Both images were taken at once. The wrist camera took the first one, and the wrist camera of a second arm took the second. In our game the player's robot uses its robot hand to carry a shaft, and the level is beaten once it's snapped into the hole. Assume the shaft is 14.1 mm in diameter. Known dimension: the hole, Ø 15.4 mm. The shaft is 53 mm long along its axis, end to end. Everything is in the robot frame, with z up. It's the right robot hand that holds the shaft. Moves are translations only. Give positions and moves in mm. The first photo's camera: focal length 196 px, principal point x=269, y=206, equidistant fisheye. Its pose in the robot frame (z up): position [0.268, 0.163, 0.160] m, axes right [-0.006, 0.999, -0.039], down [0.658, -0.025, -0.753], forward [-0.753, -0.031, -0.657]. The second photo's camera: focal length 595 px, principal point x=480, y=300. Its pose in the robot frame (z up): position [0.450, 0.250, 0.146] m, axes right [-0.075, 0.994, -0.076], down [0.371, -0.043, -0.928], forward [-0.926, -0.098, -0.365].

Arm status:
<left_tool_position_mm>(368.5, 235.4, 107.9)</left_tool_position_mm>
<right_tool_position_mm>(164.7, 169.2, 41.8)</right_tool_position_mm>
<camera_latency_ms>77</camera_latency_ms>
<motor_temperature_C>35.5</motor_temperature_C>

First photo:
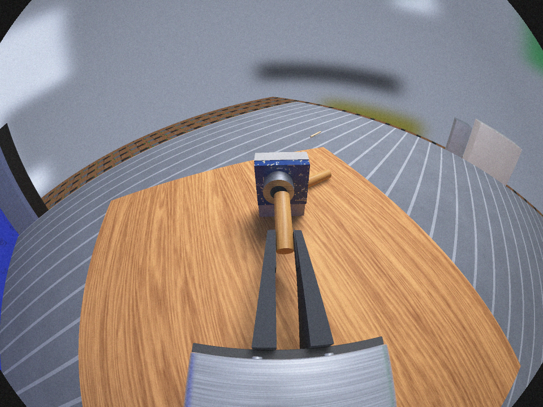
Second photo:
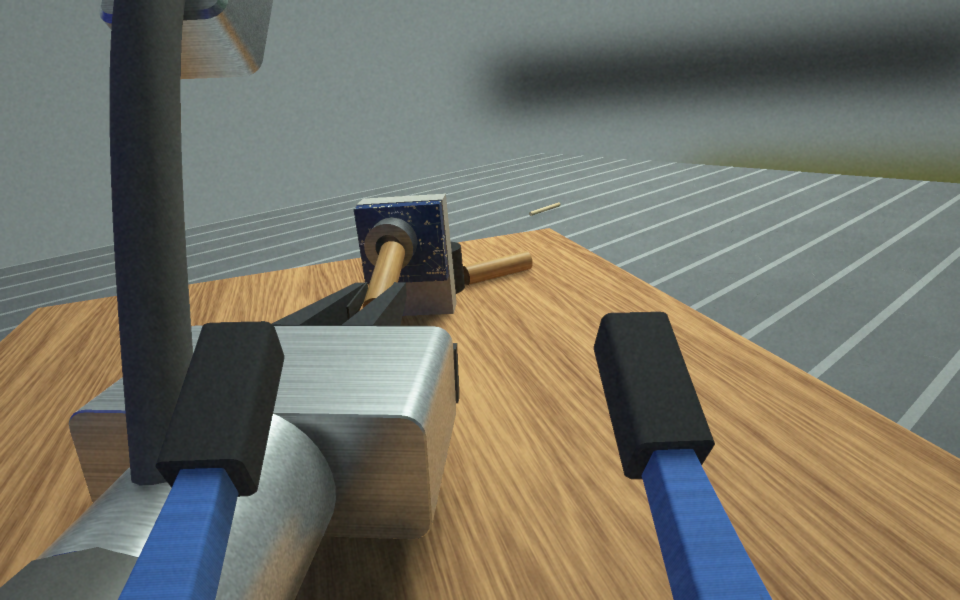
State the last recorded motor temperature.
35.5 C
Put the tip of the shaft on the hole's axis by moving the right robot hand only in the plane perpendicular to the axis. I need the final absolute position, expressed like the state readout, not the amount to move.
(164.7, 166.5, 43.6)
